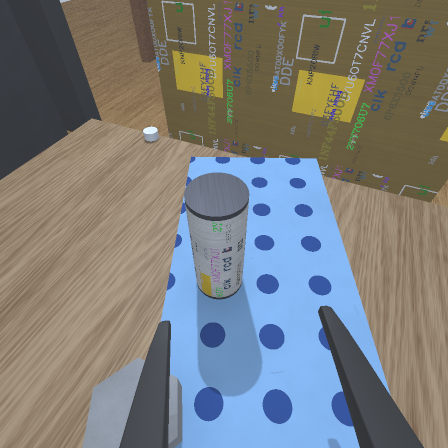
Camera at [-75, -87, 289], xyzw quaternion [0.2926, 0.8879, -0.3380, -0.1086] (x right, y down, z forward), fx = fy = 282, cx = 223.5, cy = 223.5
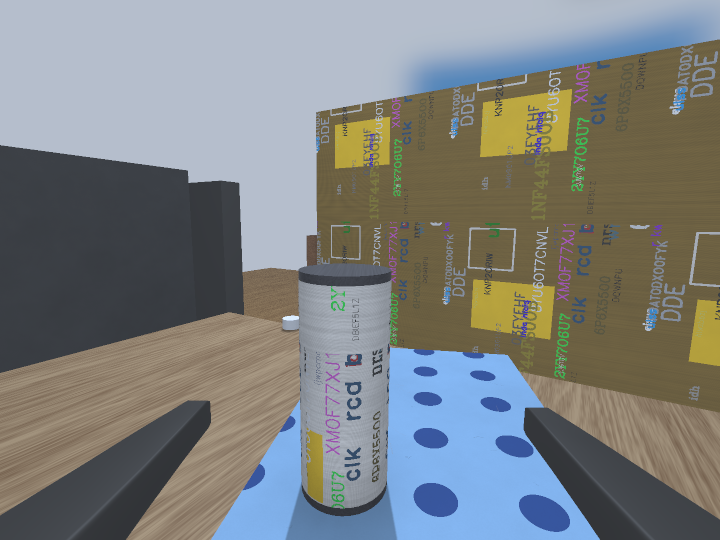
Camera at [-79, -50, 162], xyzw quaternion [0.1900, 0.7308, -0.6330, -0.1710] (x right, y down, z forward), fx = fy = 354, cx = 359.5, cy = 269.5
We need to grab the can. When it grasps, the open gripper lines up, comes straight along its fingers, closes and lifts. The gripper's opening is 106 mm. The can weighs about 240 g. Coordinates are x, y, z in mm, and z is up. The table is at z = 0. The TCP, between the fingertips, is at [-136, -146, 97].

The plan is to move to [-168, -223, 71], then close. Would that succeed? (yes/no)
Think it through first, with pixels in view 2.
Open fingertips: [254, 377] and [436, 380]
Their height above the table: 71 mm
Way in: clear.
The fingers overlap it by 20 mm from their tips.
Width at the pads: 50 mm
Once gripped, the pads press on it about 15° from head-on.
Weight: about 240 g
Center of mass: [344, 379]
The pads can hold that.
Answer: yes

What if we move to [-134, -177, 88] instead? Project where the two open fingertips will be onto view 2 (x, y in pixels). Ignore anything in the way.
[196, 396] and [452, 402]

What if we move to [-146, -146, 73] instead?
[243, 466] and [536, 473]

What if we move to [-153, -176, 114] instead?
[241, 330] and [488, 334]

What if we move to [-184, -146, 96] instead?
[337, 382] and [601, 388]
